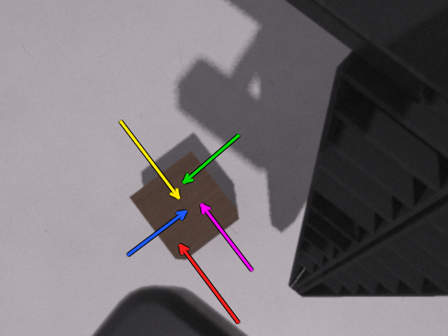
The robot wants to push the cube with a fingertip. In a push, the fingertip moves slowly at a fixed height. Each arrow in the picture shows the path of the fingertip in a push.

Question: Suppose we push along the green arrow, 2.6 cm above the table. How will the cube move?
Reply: It slides, and turns counterclockwise by about 25° (seen from above).
